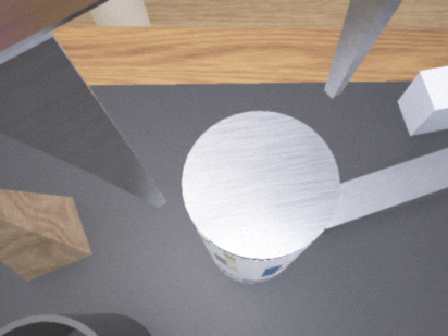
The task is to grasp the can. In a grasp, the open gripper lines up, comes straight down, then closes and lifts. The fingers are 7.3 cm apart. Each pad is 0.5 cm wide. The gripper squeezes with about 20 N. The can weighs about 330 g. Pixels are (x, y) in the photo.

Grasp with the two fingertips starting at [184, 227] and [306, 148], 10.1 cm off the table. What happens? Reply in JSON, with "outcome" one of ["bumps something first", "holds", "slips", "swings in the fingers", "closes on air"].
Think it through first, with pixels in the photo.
Way in: clear.
The fingers overlap it by 2.1 cm from their tips.
Width at the pads: 6.4 cm
Once gripped, the pads press on it about 10° from head-on.
Weight: about 330 g
Center of mass: [254, 222], 0.8 cm horizontally from the middle of where it's gripped
The pads can hold that.
Answer: {"outcome": "holds"}
